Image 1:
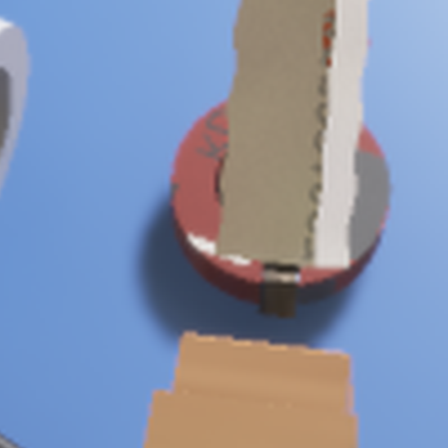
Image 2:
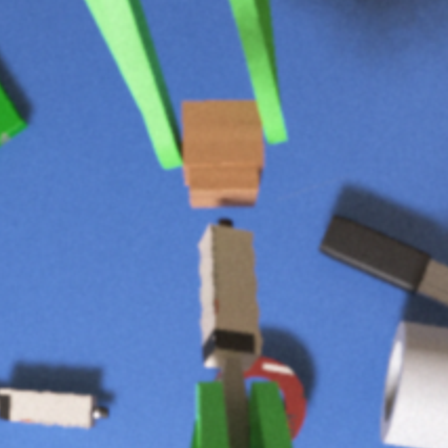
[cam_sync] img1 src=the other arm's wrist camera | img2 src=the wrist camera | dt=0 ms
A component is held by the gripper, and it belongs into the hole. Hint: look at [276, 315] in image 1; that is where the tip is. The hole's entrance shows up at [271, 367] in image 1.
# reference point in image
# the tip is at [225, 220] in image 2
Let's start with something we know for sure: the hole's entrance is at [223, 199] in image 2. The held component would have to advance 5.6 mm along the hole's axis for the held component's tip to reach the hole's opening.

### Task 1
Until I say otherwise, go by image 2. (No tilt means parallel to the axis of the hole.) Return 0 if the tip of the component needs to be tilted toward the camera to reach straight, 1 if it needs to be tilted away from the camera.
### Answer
0

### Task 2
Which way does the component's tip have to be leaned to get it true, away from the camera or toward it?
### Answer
Toward

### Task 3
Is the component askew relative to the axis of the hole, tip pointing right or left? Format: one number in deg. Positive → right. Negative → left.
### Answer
-1

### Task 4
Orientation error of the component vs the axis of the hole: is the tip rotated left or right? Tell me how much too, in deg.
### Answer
Left, 1°

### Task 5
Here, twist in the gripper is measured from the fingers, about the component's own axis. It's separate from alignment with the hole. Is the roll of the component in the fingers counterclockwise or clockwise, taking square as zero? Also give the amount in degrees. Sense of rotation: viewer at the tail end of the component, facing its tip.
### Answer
Can't tell exactly from this view: somewhere between 48° clockwise and 11° counterclockwise. I'd look again from closer, or from another side.

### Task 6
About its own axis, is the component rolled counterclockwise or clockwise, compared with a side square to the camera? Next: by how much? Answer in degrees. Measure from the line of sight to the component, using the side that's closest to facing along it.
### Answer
Hard to tell from this view: somewhere between 32° clockwise and 27° counterclockwise. I'd look again from closer, or from another side.

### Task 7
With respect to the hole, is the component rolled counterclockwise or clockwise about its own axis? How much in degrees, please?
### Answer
Unclear from this view: probably between 43° clockwise and 16° counterclockwise. A closer look or another angle would help.
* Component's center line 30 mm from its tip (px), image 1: [302, 27]
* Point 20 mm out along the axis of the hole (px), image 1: [299, 191]
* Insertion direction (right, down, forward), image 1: [-0.18, 0.94, -0.29]
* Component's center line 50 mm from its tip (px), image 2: [233, 398]
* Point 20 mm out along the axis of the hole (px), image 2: [225, 276]
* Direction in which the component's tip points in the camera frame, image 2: [0.00, -0.87, 0.50]
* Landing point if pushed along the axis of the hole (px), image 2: [224, 199]
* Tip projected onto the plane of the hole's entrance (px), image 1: [268, 366]
